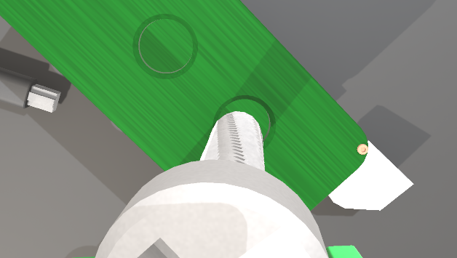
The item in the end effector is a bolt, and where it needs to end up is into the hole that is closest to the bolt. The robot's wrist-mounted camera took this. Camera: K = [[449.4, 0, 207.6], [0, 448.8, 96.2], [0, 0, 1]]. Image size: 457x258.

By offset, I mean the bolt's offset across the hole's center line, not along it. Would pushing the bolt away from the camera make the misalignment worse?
Yes
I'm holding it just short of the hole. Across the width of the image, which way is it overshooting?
To the left.
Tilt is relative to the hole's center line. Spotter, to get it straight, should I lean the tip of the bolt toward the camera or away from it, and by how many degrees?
Toward the camera, 4.1°
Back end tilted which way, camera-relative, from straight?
Toward the camera.
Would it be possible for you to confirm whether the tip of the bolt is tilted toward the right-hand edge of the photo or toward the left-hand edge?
It is tilted toward the right-hand edge.
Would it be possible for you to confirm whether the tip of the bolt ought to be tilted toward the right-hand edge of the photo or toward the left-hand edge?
It ought to be tilted toward the left-hand edge.
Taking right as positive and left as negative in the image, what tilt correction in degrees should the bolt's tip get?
-5.3°
